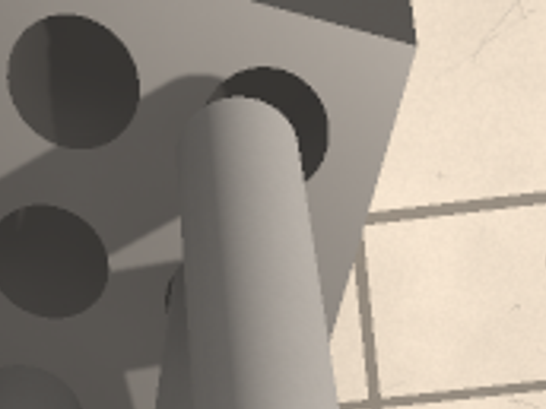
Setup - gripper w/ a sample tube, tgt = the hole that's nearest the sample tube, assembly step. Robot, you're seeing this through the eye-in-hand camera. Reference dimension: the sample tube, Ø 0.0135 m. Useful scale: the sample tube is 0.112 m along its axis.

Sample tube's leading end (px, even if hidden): (237, 150)
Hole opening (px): (265, 133)
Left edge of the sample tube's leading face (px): (181, 148)
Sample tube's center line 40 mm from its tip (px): (263, 389)
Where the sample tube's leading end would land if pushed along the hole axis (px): (238, 126)
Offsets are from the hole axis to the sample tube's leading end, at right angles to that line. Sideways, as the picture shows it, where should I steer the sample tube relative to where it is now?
Further right
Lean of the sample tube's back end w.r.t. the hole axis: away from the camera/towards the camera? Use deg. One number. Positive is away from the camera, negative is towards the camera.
+8
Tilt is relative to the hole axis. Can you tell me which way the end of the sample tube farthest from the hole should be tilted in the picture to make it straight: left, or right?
Left
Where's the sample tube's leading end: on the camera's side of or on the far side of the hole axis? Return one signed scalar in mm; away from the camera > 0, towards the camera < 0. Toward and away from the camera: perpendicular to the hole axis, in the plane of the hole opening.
0
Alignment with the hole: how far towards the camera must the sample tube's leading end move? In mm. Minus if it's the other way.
0
